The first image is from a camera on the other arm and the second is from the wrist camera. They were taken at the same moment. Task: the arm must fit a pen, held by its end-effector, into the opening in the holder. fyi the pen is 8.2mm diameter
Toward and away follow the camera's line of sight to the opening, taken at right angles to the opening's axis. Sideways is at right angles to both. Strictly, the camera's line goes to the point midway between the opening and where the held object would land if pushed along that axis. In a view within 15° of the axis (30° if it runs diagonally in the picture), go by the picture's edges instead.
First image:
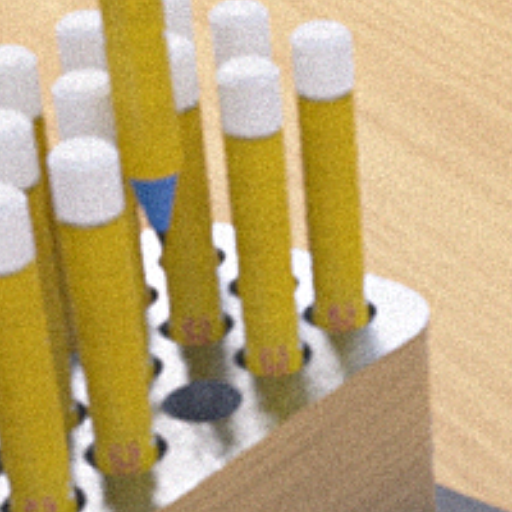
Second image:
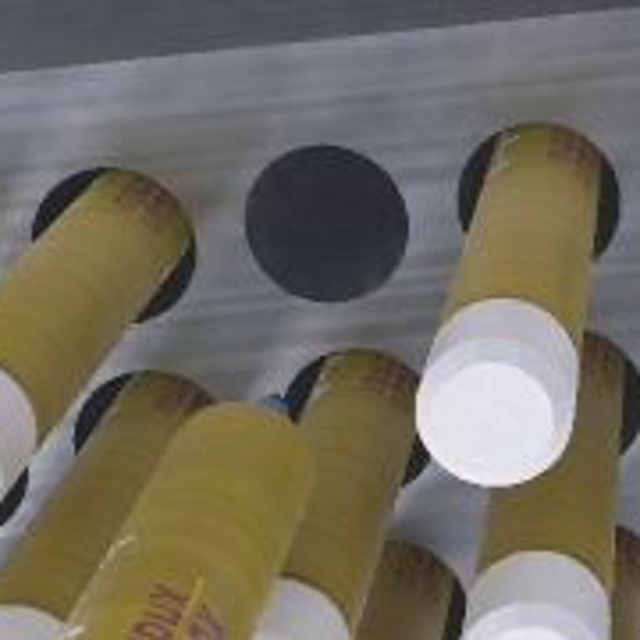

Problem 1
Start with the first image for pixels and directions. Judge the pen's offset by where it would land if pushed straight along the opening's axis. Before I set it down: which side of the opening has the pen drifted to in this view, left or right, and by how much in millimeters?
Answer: Left, 2.9 millimeters

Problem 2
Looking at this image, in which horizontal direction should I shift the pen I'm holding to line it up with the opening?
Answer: To the right.

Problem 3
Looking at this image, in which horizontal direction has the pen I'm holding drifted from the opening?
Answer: To the left.

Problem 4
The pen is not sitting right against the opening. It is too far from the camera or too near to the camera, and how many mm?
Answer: Too far from the camera, by 4.1 mm.

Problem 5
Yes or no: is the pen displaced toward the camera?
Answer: No
